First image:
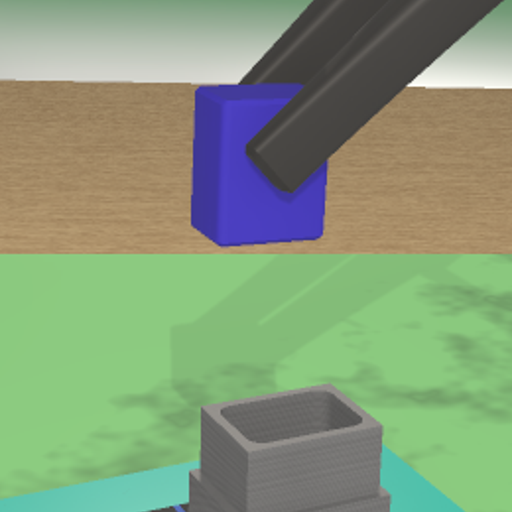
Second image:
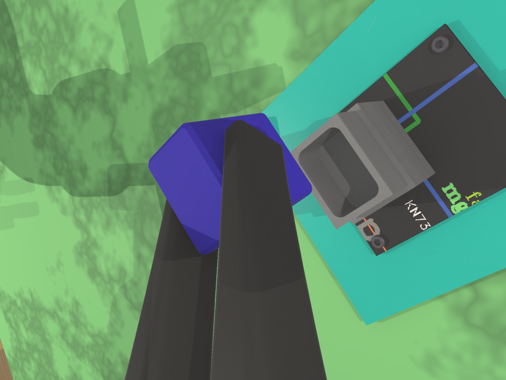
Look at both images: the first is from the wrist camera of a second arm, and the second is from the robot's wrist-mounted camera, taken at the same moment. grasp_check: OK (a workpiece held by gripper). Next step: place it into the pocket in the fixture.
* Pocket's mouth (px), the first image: (291, 415)
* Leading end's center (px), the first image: (256, 233)
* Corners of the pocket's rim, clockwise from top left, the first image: (214, 408), (325, 388), (368, 423), (253, 445)
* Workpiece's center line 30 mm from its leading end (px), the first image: (263, 97)
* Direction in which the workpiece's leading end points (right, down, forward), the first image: [-0.07, 0.94, 0.33]
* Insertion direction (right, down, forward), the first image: [-0.05, 0.93, 0.36]
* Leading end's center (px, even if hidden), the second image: (268, 166)
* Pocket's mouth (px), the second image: (336, 173)
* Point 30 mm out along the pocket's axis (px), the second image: (293, 189)
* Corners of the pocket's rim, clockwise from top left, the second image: (294, 156), (335, 122), (383, 192), (337, 221)
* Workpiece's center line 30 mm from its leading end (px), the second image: (195, 190)
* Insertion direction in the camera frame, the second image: [0.59, -0.20, 0.78]
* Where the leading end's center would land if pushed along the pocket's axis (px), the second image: (335, 147)
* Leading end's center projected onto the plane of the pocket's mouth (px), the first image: (252, 412)

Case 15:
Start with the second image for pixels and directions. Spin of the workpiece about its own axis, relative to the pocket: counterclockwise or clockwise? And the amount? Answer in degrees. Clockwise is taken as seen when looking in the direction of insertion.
Clockwise, 1°

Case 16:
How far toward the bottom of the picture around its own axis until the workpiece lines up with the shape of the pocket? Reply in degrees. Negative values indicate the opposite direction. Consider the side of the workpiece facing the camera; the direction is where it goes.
-1

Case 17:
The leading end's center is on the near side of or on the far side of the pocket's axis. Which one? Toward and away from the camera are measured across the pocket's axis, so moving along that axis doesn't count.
Near side

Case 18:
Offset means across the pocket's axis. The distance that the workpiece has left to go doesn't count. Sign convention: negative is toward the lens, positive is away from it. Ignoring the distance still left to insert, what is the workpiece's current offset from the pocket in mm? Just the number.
-2.8

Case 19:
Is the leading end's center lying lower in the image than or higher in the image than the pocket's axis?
Higher

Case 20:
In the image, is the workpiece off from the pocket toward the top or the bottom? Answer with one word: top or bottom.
top
